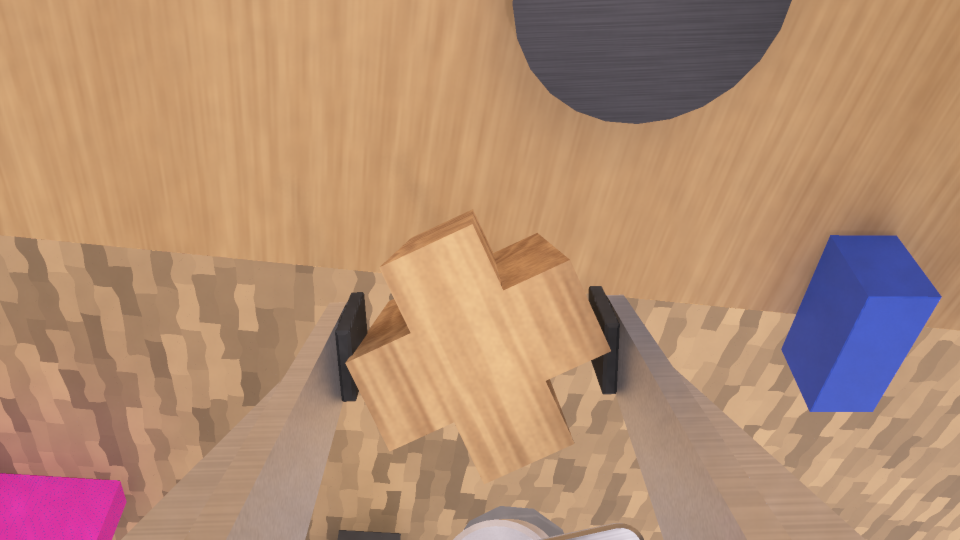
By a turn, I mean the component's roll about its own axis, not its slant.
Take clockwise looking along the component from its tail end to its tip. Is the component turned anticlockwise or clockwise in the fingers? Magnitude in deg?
23° anticlockwise
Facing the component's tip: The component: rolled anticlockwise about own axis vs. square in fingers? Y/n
no
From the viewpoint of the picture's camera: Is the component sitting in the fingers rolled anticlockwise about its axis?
yes
